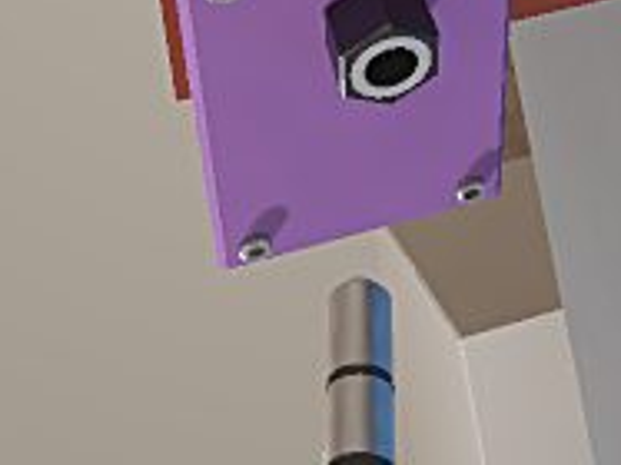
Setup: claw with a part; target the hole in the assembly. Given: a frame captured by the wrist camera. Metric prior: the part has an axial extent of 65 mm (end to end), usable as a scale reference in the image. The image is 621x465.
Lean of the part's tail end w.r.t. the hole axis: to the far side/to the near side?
Near side
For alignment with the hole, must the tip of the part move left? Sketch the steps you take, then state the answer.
Tip at x=360, y=291, hole at x=391, y=67
Gap along the axis ≈ 25.0 mm
Pushed straight in, it lands at x=306, y=91
Its miss has a component of 88.4 px left
Scale that way ≈ 8.36 px/mm
Offset = 88.4 / 8.36 = 10.6 mm
So: No
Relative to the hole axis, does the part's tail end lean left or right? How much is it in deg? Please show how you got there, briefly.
Tip at x=360, y=291
10 mm back along its center line: x=360, y=395
If it were straight, that would be at x=387, y=394
The difference has a component of 26.7 px left
At about 10.93 px/mm, that's 26.7 / 10.93 = 2.4 mm
Its tail end leans asin(2.4 / 10) = 14° that way, so its tip points right
So: 14 deg left
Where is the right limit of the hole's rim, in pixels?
x=418, y=57
